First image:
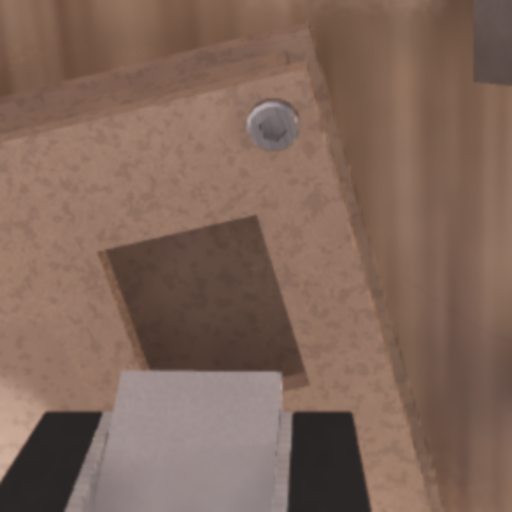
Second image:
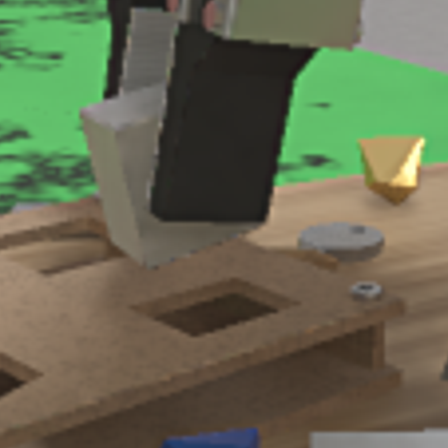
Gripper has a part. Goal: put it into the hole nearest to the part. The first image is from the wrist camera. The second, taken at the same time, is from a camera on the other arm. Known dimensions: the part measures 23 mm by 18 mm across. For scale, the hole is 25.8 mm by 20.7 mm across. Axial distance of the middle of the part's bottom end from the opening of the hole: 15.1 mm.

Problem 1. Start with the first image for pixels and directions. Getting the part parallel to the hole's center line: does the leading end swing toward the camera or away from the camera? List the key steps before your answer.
If it were straight, the part would be seen about 38° from end-on
It's seen about 50° from end-on
Its tail end leans 50 - 38 = 12° away from the camera, so its leading end points toward the camera
=> Away
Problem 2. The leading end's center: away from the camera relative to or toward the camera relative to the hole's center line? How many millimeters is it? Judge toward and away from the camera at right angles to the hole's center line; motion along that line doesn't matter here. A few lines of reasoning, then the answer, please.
The first image: leading end at [207, 435], hole at [205, 320]
The second image: leading end at [188, 236], hole at [216, 305]
Let g be the gap along the axis, d the offset away from the first image's camera, and s the offset to the right in the first image
s ≈ 2.6 mm
In the first image it looks 13.1 mm out along the axis: 0.54 g + 0.84 d - 0.01 s = 13.1
In the second image it looks 12.8 mm out along the axis: 0.94 g - 0.08 d - 0.34 s = 12.8
Solving: g = 15.1 mm, d = 5.9 mm
=> Away, 5.9 mm
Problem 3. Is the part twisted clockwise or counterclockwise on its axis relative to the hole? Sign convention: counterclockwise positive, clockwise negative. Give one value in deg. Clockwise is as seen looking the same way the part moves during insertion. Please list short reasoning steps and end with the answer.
Across its leading end, its midline runs from [137, 434] to [278, 436]
Matched to the hole, that would run from [141, 446] to [275, 424]
So it's rolled about 15° clockwise
=> -15
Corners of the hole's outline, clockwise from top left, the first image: [96, 251], [256, 214], [310, 385], [158, 418]
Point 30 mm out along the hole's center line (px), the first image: [177, 475]
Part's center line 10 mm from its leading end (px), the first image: [199, 507]
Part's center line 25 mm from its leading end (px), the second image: [158, 110]
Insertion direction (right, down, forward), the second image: [-0.05, 0.98, 0.20]
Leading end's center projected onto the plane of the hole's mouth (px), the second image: [188, 313]
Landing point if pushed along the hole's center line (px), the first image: [219, 361]
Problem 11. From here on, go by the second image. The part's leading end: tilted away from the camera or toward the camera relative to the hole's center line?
Away
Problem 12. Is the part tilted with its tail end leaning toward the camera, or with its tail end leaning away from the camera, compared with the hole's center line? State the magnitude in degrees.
Toward, 5 deg
